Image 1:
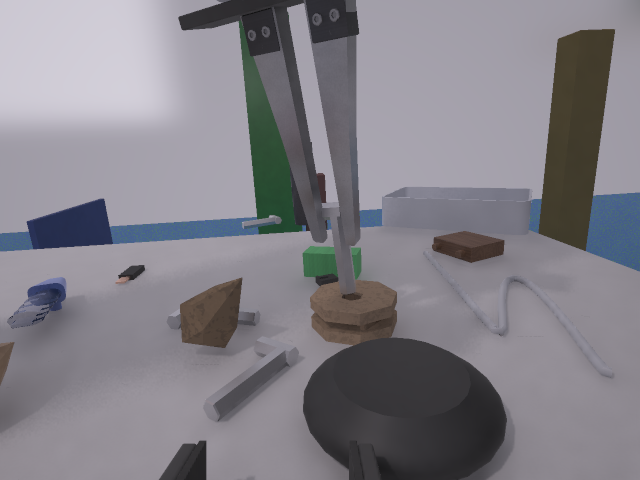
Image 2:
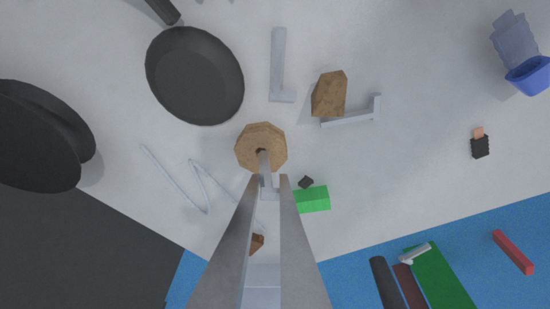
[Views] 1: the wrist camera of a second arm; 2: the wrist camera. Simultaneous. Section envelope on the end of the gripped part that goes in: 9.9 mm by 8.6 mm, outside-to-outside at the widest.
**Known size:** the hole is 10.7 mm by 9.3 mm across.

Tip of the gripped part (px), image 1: (348, 292)
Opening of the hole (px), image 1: (352, 295)
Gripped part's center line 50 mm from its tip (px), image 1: (336, 205)
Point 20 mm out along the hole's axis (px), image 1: (351, 262)
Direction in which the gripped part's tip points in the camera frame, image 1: [0.14, 0.98, 0.16]
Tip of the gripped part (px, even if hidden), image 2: (263, 154)
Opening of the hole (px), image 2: (260, 152)
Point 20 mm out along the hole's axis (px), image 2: (258, 166)
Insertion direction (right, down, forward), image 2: [0.01, -0.60, 0.80]
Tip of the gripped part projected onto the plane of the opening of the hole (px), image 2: (263, 152)
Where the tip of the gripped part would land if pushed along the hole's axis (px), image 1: (348, 295)
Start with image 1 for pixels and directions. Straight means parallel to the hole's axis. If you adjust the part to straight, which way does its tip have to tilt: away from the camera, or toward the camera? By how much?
Away from the camera, 5.4 degrees
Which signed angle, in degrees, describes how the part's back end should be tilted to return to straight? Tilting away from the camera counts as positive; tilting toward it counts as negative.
-5.4°
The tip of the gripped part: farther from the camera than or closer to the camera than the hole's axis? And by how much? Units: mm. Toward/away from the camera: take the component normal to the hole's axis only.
Farther, 1 mm
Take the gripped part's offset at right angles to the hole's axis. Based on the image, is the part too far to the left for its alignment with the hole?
Yes
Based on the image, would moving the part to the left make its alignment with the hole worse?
Yes
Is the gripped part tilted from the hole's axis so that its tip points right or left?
Right
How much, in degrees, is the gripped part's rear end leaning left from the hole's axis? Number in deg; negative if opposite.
5.5
